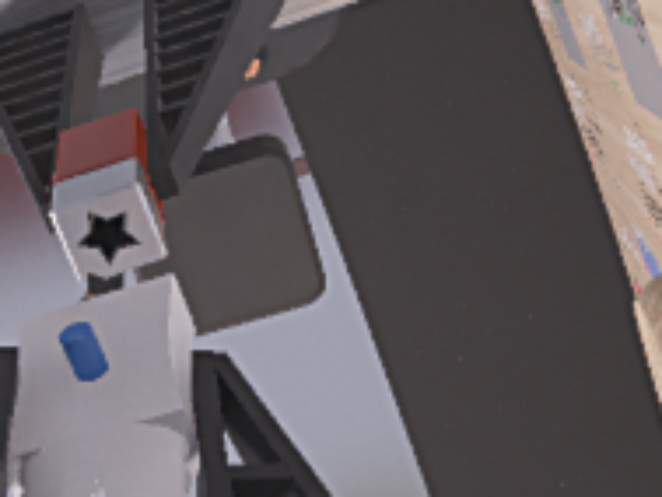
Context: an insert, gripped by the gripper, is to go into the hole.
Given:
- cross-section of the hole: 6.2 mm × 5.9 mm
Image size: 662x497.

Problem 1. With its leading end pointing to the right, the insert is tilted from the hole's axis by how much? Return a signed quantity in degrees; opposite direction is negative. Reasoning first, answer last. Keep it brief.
Leading end at [106, 292]
20 mm back along its center line: [104, 419]
If it were straight, that would be at [103, 419]
The difference has a component of 0.2 px to the right
At about 12.95 px/mm, that's 0.2 / 12.95 = 0.0 mm
Its rear end leans asin(0.0 / 20) = 0° that way
Answer: 0
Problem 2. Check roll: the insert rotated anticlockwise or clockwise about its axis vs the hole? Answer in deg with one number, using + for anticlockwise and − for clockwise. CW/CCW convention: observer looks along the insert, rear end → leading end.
0
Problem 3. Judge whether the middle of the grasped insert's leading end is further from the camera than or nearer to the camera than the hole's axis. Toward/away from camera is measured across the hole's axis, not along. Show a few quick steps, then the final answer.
Leading end at [106, 292], hole at [108, 235]
Gap along the axis ≈ 23.8 mm
Pushed straight in, it lands at [109, 184]
Its miss has a component of 50.9 px nearer to the camera
Scale that way ≈ 8.09 px/mm
Offset = 50.9 / 8.09 = 6.3 mm
Answer: Nearer
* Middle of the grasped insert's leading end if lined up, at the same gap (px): [106, 349]
